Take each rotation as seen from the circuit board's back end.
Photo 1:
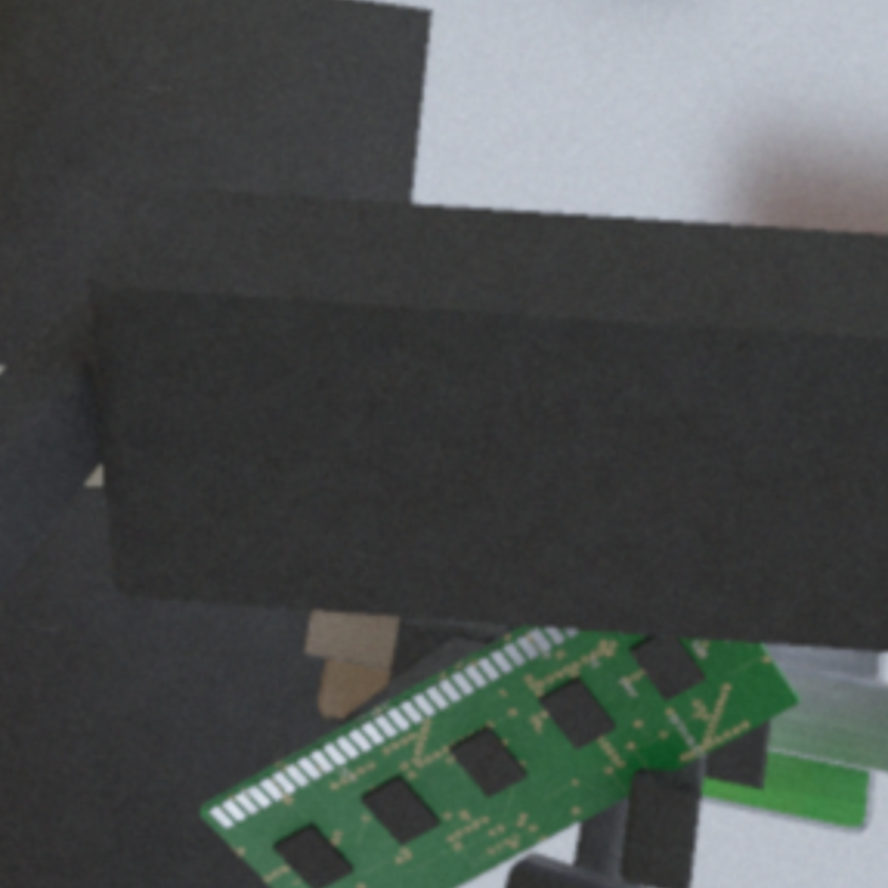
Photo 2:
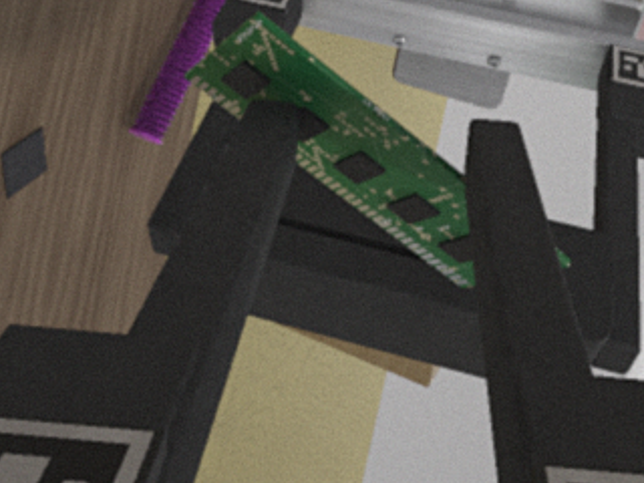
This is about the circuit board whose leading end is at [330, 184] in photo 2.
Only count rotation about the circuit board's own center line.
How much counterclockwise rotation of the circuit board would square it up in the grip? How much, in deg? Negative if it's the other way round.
21.2
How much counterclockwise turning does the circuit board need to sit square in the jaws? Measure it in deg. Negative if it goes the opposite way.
21.2
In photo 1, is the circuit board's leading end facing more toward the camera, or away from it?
Toward
